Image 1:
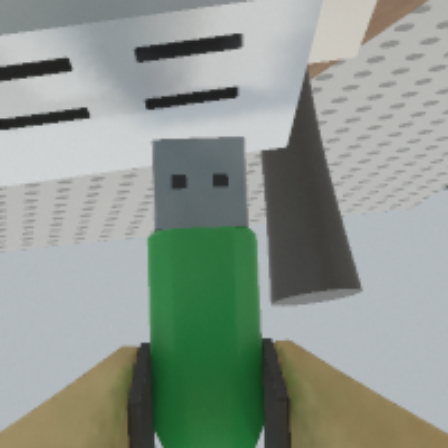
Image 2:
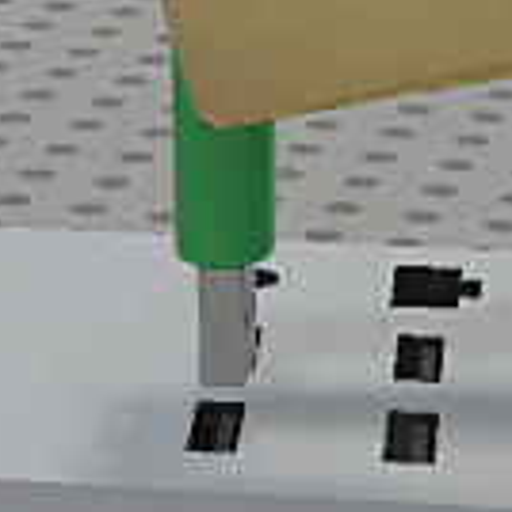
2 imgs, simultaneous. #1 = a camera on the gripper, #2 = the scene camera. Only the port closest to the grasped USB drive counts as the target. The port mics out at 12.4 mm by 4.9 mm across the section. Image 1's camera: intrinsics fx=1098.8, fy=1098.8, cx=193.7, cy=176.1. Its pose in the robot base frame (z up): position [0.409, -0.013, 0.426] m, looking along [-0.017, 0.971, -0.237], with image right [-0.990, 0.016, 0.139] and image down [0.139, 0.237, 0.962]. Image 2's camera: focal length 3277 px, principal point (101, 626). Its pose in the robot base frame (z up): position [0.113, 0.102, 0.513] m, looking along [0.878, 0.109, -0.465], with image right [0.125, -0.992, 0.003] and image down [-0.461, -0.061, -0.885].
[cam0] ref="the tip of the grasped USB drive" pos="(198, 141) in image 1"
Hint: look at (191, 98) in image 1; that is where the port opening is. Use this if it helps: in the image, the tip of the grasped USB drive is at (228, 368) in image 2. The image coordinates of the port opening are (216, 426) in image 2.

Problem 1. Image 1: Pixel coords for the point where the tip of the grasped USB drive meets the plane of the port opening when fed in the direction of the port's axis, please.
(191, 96)
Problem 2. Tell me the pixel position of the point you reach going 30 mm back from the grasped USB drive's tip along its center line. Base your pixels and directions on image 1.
(207, 375)
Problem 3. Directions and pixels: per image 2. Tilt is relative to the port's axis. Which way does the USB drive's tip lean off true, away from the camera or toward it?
Toward
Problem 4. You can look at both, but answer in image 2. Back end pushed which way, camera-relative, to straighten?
Toward the camera.
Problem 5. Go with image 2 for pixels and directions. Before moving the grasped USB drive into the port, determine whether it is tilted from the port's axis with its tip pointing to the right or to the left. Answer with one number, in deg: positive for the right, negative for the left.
+2
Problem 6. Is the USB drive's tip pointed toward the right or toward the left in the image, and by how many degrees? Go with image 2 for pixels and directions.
Toward the right, 2°
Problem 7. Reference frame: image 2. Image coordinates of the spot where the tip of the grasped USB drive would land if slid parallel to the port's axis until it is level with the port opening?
(226, 427)
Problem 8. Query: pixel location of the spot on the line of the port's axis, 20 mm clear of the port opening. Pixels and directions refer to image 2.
(220, 236)
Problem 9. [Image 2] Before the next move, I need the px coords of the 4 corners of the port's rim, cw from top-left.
(197, 400), (247, 402), (236, 454), (184, 451)
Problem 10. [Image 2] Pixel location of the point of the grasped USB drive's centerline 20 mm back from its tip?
(225, 168)
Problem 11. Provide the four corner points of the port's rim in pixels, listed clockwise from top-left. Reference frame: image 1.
(144, 99), (238, 86), (237, 97), (146, 110)
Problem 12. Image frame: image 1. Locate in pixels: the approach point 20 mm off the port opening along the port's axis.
(213, 245)
